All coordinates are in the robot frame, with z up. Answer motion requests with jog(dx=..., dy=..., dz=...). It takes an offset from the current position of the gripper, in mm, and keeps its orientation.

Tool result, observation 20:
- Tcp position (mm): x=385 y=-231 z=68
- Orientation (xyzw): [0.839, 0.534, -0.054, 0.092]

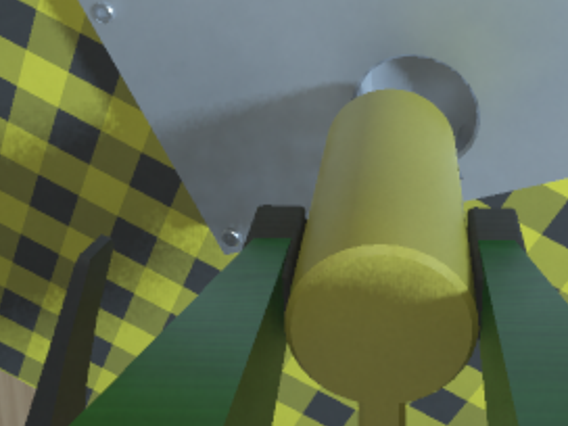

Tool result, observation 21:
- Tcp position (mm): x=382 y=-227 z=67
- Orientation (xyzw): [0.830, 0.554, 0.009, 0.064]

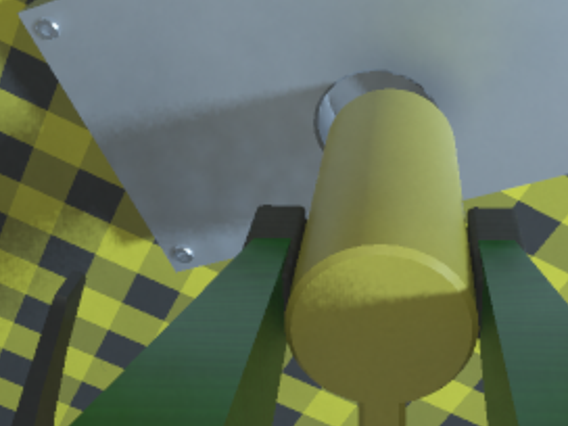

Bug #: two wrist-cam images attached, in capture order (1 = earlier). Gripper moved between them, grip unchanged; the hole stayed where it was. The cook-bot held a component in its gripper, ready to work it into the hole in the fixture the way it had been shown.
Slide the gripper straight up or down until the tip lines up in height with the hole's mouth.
jog(dx=0, dy=0, dz=-11)
